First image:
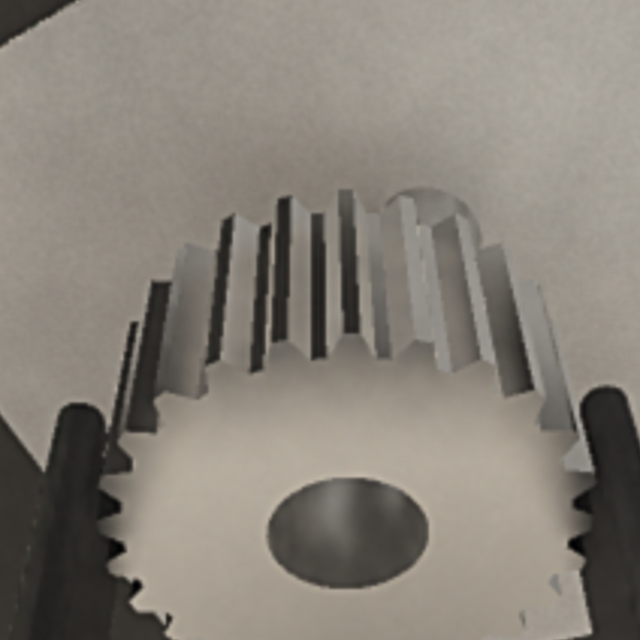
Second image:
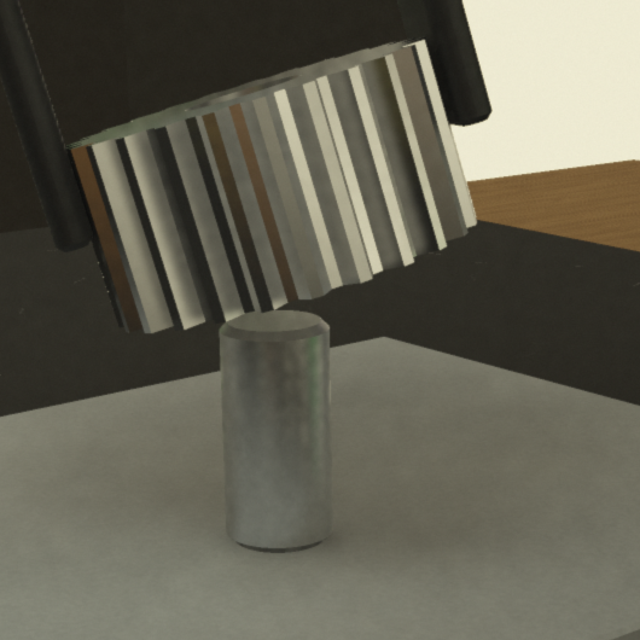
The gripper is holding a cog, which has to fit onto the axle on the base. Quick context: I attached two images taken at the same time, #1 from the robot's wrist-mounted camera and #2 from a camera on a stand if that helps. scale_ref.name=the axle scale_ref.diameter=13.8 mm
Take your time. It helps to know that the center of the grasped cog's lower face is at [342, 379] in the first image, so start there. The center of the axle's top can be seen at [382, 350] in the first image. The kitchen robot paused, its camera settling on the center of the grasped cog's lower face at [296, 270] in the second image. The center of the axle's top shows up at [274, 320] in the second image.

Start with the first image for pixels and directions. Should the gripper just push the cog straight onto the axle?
Not yet. Swing the cog's rear end 15.3° to the left, pivoting on its leading end. Move the cog 2.8 mm to the right and 1.1 mm nearer to the camera. Then guide it straight on.
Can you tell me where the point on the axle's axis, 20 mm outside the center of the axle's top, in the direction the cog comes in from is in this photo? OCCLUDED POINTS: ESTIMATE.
[338, 461]
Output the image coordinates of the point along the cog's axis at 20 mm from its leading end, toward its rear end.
[347, 513]
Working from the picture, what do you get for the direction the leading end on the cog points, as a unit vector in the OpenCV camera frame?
[-0.04, -0.69, 0.72]
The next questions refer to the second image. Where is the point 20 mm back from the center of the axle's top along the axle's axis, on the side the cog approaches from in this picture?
[269, 161]
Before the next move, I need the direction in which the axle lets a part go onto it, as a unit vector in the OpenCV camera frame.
[0.03, 0.97, 0.23]
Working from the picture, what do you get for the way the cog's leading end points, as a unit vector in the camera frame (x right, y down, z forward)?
[0.29, 0.94, 0.17]
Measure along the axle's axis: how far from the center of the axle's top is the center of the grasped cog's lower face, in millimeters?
6.3 mm
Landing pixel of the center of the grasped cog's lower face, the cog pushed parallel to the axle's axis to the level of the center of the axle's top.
[297, 319]
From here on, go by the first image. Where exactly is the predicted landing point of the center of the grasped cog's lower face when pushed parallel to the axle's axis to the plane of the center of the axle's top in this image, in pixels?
[356, 348]
